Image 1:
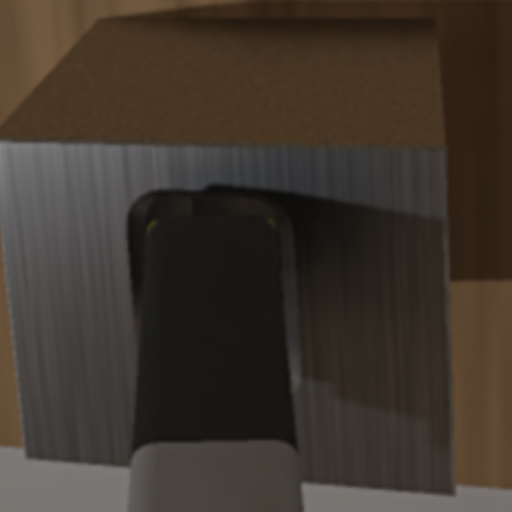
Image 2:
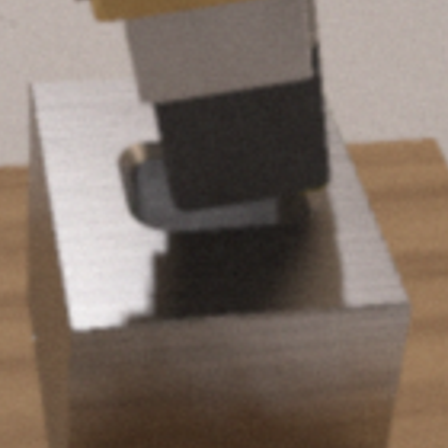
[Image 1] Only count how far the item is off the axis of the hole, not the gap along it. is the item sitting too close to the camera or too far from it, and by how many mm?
too close to the camera, 3 mm

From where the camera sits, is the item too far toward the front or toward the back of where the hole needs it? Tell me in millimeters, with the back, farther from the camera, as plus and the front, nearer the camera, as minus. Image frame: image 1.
-3 mm

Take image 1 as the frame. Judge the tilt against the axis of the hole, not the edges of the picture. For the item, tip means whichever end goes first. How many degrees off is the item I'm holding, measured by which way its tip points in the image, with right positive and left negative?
-14°

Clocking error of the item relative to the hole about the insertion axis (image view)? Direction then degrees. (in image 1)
CW 4 deg

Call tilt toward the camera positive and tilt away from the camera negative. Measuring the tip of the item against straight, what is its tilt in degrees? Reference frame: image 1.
+8°

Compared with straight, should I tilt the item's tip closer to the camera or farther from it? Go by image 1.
Farther from the camera.
